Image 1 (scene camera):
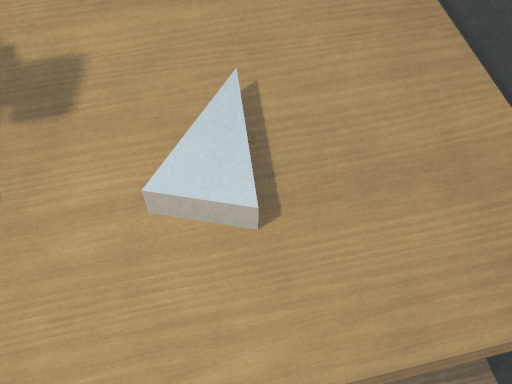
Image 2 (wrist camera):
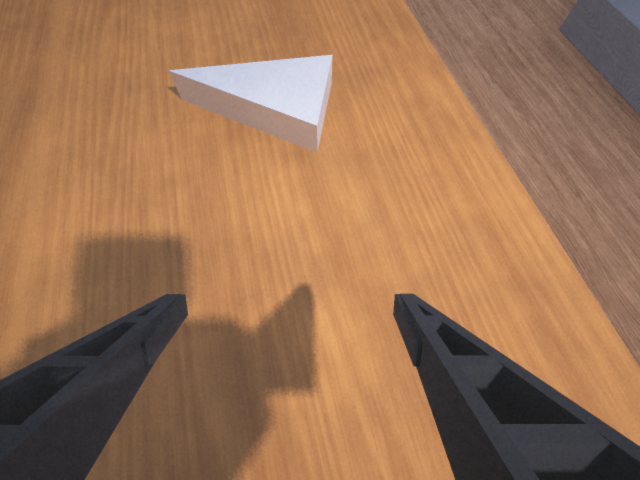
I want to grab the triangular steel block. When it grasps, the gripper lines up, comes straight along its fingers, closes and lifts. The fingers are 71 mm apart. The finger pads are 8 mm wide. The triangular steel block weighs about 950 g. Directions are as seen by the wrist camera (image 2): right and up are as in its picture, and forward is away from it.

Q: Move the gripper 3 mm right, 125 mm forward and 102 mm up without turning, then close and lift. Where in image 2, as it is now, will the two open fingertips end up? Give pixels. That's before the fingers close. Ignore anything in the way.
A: [261, 129] and [359, 129]

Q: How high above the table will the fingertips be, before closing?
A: 15 mm

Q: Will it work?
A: No
